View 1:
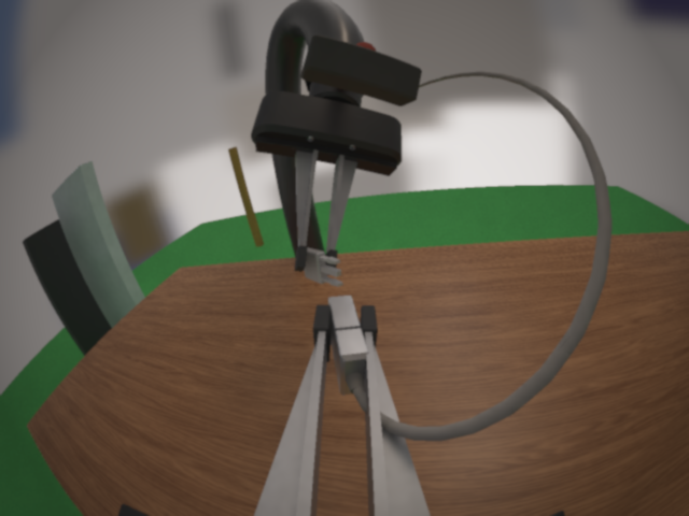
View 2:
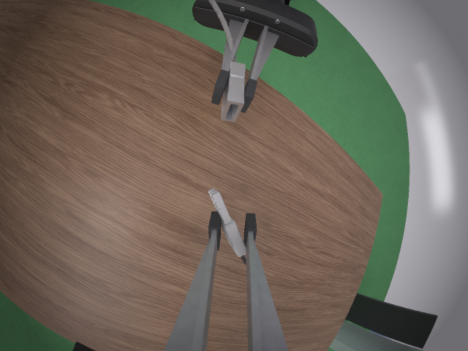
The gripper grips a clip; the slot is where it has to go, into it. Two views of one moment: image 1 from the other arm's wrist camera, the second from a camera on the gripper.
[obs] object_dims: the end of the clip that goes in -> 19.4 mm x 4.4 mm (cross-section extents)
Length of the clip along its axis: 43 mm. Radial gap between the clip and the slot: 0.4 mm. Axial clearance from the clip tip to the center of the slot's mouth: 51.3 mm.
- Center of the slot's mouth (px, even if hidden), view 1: [340, 317]
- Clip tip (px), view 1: [339, 273]
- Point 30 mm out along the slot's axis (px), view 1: [332, 283]
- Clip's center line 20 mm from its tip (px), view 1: [322, 268]
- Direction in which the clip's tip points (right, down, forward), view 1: [0.61, 0.16, -0.77]
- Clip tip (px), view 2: [213, 191]
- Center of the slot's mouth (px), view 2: [231, 112]
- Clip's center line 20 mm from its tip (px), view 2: [225, 219]
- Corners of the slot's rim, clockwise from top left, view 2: [230, 103], [238, 105], [232, 120], [224, 119]
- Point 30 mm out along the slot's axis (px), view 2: [228, 155]
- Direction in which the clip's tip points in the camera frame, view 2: [-0.36, -0.92, -0.18]
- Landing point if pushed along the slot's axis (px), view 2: [219, 116]
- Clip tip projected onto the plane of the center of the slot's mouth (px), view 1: [354, 327]
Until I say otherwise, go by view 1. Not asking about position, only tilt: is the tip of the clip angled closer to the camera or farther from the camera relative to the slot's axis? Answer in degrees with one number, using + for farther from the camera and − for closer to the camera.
-10
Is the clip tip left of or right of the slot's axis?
Right
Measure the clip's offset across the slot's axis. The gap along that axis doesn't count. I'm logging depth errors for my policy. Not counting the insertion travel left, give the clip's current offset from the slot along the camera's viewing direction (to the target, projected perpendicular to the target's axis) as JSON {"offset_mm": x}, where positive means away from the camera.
{"offset_mm": 8.5}
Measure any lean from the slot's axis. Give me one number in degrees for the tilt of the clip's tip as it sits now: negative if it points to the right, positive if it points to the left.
-31°
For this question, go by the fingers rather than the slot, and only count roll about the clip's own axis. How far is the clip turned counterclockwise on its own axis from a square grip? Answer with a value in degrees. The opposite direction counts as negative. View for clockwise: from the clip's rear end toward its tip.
-19
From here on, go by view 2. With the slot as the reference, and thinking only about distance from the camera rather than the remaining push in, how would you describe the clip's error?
Further from the camera than the target
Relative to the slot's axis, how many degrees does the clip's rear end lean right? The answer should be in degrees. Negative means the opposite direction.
25
